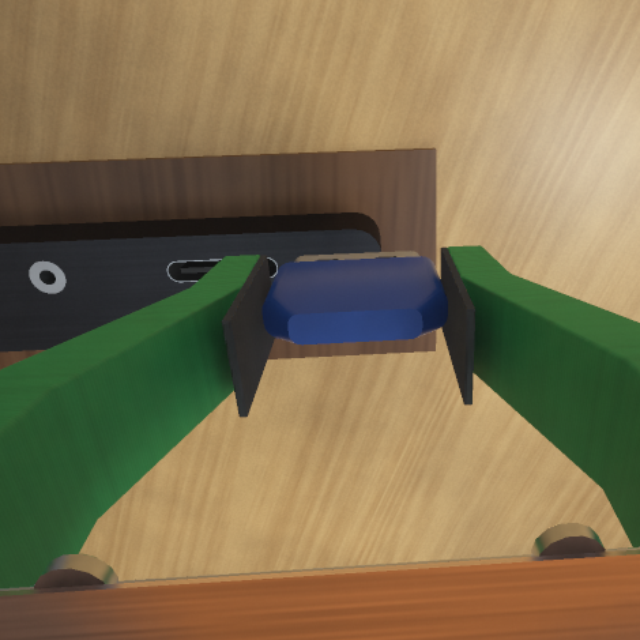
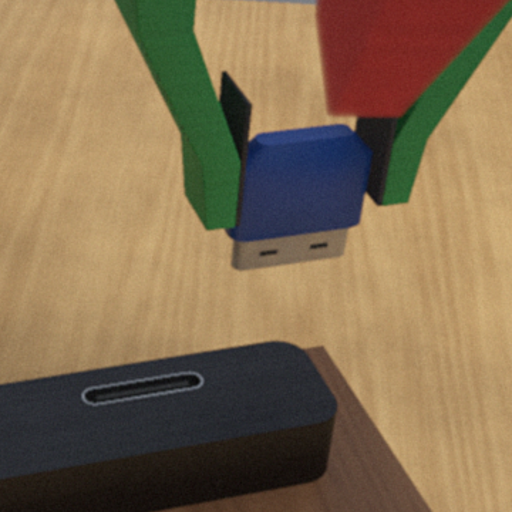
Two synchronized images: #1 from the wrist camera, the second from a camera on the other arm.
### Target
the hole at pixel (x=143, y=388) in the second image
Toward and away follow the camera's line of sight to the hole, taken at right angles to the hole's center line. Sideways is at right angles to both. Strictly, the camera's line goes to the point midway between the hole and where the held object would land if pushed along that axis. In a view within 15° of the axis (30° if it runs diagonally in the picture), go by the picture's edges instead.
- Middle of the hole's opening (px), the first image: [222, 269]
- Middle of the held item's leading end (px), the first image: [357, 263]
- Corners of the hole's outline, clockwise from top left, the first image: [167, 262], [274, 257], [277, 276], [171, 281]
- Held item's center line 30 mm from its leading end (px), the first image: [356, 312]
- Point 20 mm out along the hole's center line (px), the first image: [204, 294]
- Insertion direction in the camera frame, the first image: [-0.05, -0.42, 0.90]
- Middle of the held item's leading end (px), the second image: [287, 258]
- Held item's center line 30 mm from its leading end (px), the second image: [301, 157]
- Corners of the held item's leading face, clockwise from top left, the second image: [228, 260], [337, 245], [346, 256], [235, 272]
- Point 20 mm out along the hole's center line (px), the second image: [145, 327]
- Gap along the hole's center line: 27.8 mm
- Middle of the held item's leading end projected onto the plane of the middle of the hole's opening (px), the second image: [276, 342]
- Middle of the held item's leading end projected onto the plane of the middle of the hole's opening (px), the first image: [359, 233]

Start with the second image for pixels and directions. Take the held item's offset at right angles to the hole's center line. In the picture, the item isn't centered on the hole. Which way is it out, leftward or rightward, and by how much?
Rightward, 34.2 mm

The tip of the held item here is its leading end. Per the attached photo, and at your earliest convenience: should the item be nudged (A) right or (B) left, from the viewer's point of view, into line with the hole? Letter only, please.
B

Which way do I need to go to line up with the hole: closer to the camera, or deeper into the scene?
Closer to the camera.

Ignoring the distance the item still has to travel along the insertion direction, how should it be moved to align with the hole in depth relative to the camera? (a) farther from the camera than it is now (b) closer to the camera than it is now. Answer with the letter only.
b

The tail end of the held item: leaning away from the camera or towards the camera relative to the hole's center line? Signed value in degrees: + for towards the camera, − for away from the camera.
0

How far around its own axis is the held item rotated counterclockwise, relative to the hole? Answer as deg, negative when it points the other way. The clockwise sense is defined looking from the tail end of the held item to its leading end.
0
